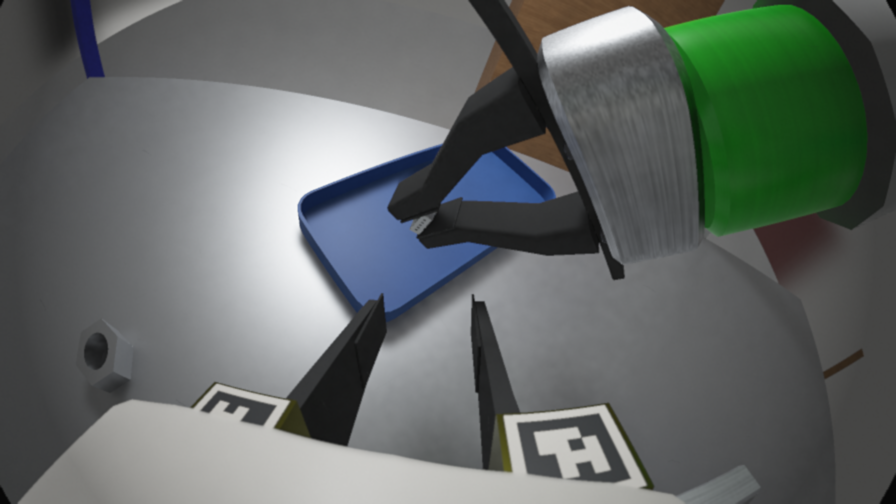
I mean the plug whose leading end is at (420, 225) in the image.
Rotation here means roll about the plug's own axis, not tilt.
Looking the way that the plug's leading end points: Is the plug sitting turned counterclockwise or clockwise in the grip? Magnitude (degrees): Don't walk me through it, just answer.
clockwise, 25°
